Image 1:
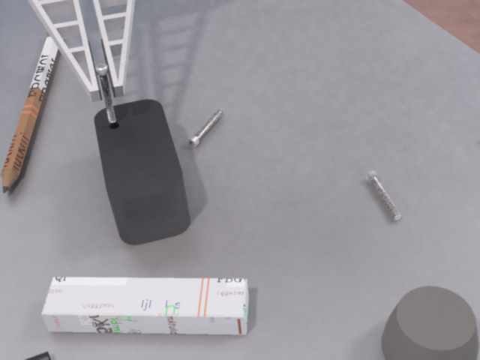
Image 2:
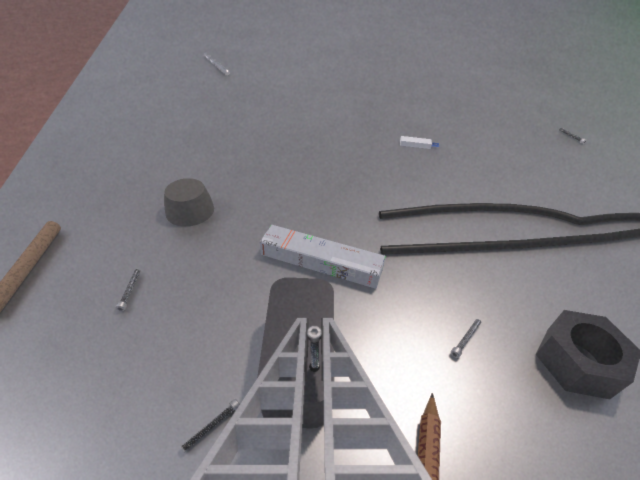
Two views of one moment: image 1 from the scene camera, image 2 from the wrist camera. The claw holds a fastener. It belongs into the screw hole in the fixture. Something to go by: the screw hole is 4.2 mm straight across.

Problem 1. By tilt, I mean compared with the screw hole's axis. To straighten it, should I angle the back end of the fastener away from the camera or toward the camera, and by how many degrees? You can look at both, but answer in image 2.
Away from the camera, 4 degrees

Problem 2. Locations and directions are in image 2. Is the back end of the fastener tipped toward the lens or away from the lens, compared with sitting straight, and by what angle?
Toward the lens, 4°

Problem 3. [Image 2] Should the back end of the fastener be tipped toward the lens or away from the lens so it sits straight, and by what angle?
Away from the lens, 4°

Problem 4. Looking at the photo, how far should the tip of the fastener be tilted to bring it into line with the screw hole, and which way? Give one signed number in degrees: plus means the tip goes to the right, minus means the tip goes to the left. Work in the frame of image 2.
-2°
